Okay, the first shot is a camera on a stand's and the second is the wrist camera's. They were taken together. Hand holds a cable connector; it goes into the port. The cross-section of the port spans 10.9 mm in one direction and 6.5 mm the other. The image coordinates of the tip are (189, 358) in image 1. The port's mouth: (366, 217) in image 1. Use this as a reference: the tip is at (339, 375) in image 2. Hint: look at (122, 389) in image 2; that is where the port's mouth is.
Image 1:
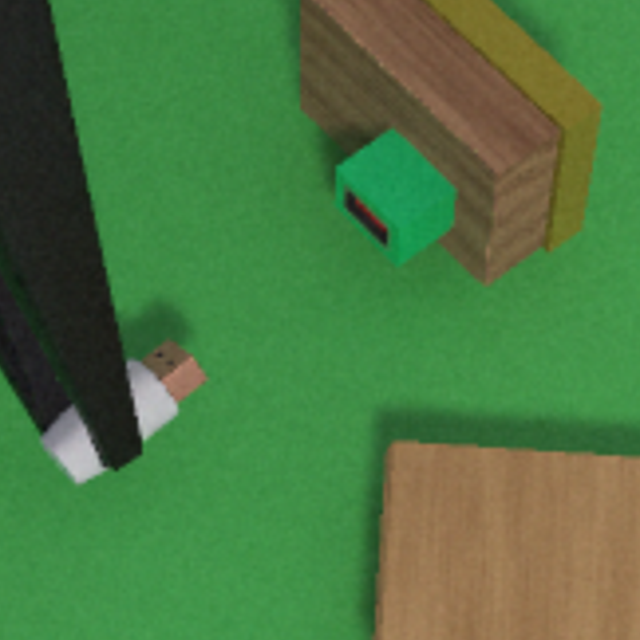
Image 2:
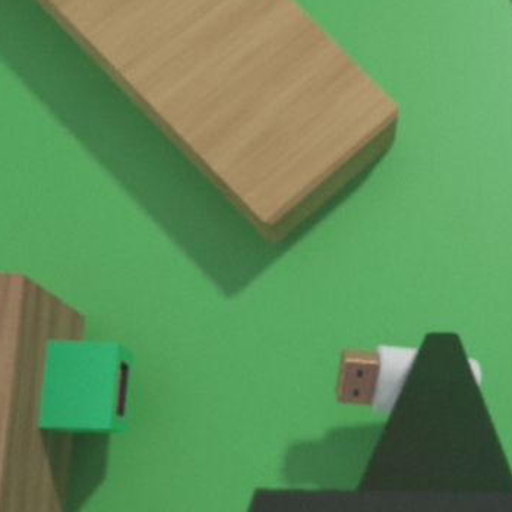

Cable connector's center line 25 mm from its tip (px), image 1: (75, 448)
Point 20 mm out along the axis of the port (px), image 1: (280, 278)
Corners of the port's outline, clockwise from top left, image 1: (346, 188), (387, 227), (386, 247), (346, 208)
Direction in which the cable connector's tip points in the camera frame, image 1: [0.75, -0.63, 0.17]
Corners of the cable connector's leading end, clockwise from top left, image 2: (342, 347), (345, 359), (337, 403), (334, 390)
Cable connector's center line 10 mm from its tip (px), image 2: (387, 379)
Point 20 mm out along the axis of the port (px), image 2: (222, 392)
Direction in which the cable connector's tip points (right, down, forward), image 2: [-0.96, -0.10, -0.26]
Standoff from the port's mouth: 44.0 mm
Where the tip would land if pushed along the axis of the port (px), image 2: (119, 367)
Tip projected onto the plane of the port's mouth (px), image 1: (381, 221)
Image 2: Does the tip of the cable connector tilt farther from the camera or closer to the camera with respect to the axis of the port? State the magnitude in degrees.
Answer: Closer, 10.1 degrees
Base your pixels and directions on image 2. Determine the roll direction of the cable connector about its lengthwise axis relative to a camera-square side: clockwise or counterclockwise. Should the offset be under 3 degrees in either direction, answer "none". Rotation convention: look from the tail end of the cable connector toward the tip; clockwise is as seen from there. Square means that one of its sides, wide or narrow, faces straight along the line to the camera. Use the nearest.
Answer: Counterclockwise
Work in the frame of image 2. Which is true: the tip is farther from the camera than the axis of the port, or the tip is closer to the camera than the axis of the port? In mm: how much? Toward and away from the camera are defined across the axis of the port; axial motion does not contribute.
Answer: Closer, 2.9 mm
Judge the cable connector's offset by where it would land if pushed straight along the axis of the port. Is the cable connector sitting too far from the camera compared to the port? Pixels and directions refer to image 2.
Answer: No
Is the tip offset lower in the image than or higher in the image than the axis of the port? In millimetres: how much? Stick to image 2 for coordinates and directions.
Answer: Higher, 4.3 mm
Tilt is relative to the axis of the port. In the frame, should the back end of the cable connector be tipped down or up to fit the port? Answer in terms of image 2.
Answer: up
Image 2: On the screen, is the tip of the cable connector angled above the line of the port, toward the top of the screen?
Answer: Yes
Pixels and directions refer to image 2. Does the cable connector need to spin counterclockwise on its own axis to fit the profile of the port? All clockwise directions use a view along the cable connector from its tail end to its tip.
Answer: No
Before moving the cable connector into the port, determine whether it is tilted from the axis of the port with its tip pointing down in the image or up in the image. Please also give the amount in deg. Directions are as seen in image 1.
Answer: Up, 3.1 degrees
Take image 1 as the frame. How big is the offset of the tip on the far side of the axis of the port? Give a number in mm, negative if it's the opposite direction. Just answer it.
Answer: -4.8
